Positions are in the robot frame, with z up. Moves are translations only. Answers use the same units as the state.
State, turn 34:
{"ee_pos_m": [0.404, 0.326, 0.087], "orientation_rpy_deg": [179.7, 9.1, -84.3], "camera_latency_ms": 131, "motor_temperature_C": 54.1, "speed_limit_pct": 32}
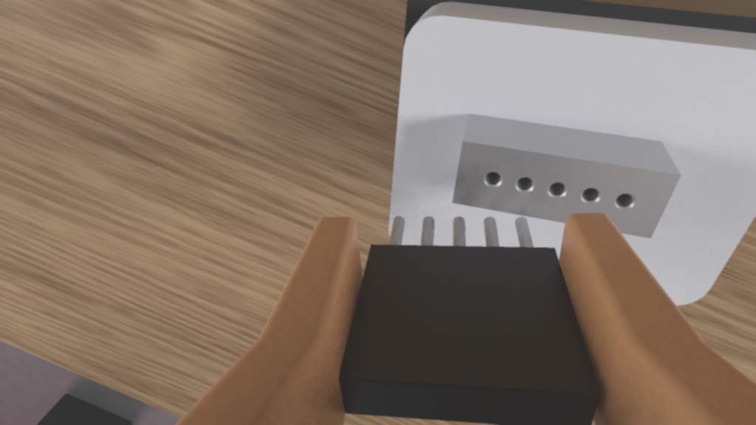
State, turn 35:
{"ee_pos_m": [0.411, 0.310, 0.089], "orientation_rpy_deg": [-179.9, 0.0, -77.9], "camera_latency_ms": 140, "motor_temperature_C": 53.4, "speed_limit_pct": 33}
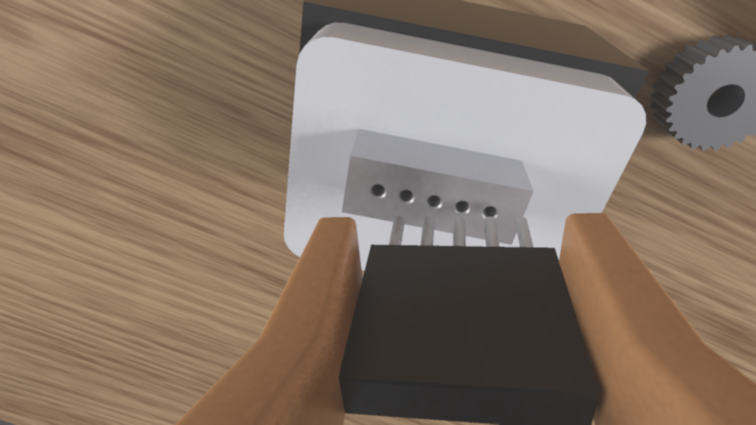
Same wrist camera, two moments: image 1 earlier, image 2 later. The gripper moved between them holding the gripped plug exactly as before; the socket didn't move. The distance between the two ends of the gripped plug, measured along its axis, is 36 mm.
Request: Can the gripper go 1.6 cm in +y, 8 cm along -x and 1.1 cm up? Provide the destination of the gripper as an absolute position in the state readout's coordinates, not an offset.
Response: [0.331, 0.326, 0.100]
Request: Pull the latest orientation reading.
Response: [-179.9, 0.0, -77.9]
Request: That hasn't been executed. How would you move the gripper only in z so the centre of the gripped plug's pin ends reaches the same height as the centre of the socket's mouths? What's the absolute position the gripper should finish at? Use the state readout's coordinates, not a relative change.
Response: [0.411, 0.310, 0.084]
